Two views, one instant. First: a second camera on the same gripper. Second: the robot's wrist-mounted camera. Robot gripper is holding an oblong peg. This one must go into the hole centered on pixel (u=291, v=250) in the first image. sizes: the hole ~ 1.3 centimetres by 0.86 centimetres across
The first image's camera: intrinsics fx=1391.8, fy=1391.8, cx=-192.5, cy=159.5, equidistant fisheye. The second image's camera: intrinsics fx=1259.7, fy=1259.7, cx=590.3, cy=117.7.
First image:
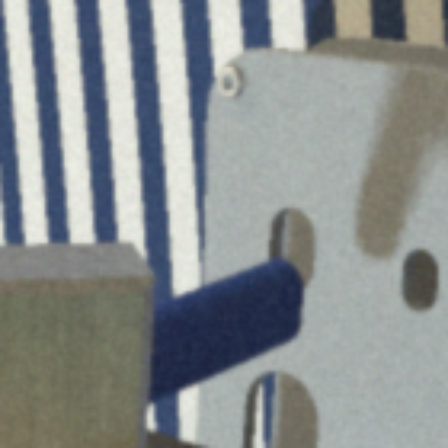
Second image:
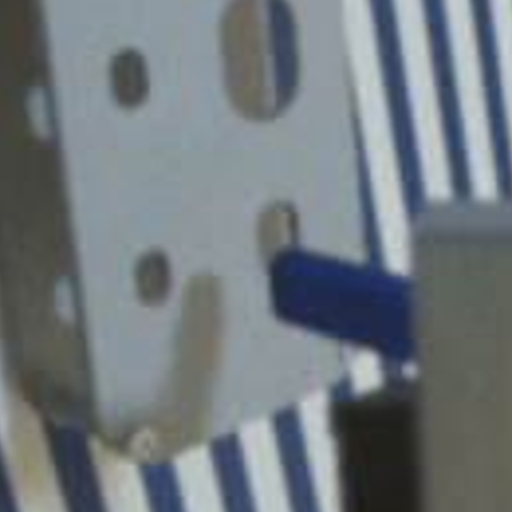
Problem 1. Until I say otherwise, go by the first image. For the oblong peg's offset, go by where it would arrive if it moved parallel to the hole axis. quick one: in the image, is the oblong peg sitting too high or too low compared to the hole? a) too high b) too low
b

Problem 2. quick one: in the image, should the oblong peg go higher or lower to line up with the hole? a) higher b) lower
a

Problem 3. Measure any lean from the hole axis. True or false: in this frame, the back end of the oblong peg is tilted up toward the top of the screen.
False

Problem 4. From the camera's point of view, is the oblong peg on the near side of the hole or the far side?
The near side.
